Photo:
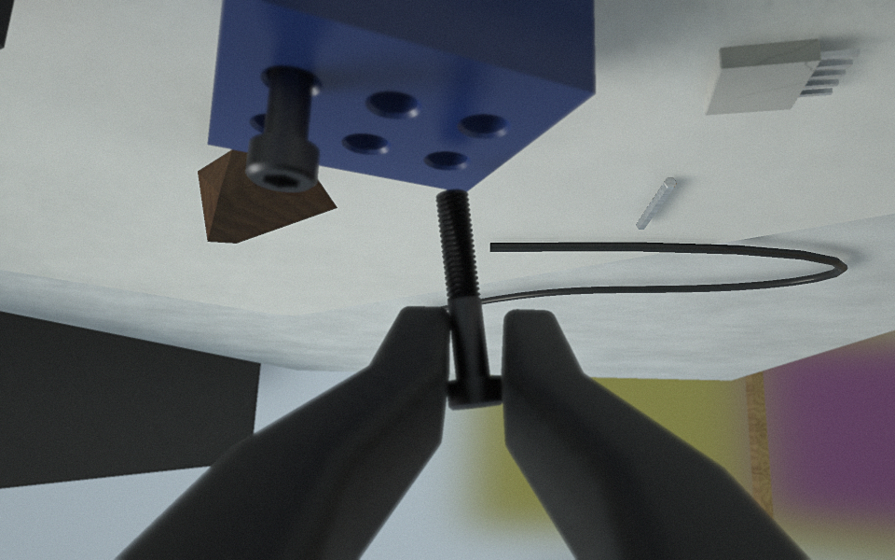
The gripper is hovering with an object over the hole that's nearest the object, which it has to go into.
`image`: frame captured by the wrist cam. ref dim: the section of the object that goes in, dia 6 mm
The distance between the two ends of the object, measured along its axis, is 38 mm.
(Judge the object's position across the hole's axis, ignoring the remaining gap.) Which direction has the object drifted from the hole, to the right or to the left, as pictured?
It has drifted to the right.
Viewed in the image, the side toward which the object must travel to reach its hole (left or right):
Left
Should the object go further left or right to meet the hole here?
left
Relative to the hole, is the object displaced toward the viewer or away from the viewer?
Away from the viewer
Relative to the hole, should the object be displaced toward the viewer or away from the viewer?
Toward the viewer
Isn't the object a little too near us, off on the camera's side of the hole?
No
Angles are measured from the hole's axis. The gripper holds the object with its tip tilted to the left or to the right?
The tip is tilted to the left.
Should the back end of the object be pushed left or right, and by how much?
Left, 8°
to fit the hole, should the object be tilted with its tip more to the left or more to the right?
right
